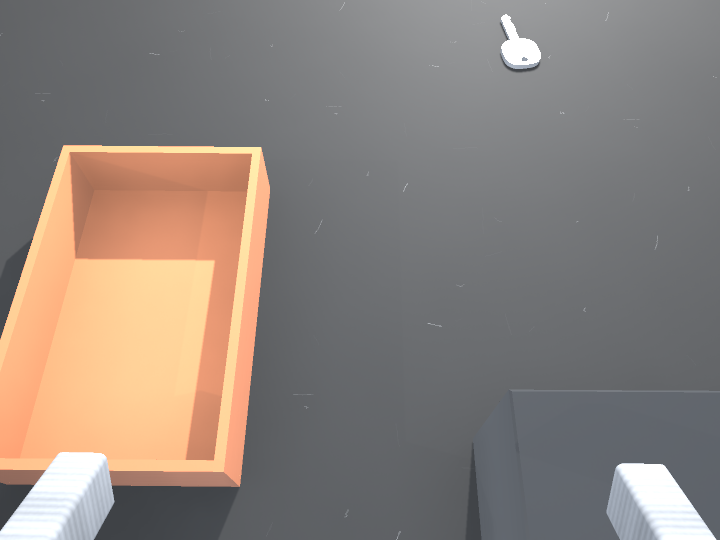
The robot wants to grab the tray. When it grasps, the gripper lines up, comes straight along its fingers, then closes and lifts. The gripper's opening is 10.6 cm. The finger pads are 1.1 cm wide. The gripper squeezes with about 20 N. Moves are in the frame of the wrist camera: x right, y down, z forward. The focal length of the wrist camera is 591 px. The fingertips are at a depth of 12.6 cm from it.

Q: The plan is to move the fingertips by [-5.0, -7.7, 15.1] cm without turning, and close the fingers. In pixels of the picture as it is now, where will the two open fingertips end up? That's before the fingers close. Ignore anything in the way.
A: [139, 200] and [366, 203]

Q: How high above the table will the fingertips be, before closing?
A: 2.9 cm

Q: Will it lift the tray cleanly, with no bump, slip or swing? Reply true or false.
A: true

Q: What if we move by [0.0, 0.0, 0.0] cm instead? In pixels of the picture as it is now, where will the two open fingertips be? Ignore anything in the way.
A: [111, 481] and [609, 491]

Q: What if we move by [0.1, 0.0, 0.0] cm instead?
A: [115, 478] and [613, 488]

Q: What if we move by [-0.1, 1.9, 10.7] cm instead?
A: [222, 431] and [491, 437]

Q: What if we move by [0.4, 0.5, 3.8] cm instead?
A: [184, 450] and [568, 457]

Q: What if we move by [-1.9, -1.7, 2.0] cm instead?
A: [68, 382] and [497, 390]

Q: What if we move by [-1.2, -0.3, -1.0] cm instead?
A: [30, 484] and [573, 495]
